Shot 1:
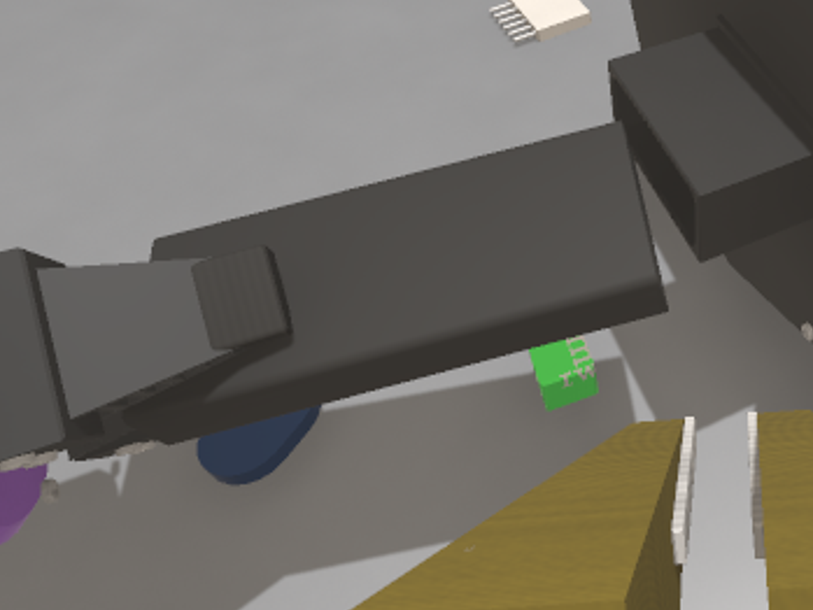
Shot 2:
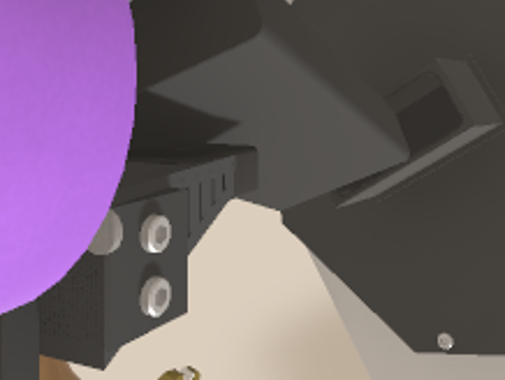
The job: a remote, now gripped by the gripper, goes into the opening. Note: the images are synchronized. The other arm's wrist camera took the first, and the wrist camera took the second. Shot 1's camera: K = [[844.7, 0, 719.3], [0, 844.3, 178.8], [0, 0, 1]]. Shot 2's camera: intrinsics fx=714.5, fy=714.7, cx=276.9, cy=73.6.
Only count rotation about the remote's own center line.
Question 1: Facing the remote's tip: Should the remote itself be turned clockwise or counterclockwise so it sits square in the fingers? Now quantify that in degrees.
24.6° counterclockwise
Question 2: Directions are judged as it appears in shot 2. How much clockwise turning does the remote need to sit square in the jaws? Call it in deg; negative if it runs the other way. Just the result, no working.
+24.6
